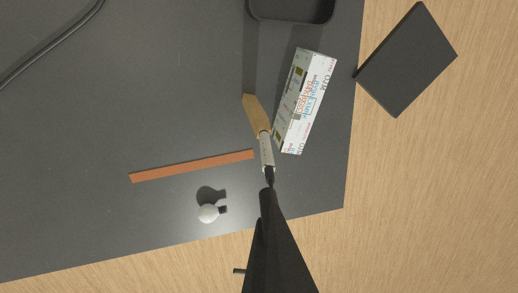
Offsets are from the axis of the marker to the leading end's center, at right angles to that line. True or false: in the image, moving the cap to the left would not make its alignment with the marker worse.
False

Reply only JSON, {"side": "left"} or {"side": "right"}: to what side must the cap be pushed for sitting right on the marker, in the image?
{"side": "right"}

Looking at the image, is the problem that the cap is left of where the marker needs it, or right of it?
It's left of it.

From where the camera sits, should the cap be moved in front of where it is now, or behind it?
behind

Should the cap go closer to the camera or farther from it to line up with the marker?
Farther
